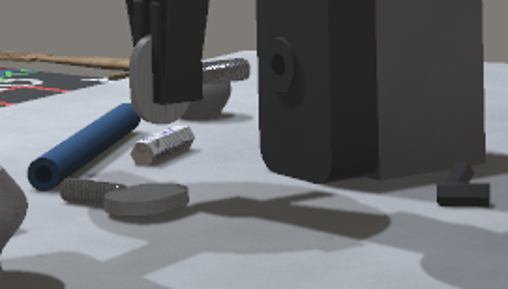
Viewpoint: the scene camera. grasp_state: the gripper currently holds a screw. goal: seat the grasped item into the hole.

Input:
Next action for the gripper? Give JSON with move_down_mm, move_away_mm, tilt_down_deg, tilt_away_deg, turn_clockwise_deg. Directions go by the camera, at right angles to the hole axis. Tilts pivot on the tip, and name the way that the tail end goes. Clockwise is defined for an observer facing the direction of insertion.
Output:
{"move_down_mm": 0.0, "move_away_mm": -0.2, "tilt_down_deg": 0, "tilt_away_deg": 0, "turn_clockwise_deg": 0}
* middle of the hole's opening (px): (278, 65)
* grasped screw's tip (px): (244, 68)
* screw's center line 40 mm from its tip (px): (145, 80)
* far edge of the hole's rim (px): (271, 65)
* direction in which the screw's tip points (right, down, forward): [0.83, -0.04, 0.55]
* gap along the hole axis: 14 mm
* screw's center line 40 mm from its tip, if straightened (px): (145, 80)
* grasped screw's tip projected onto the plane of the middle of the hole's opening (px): (277, 65)
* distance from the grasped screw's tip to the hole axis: 0 mm
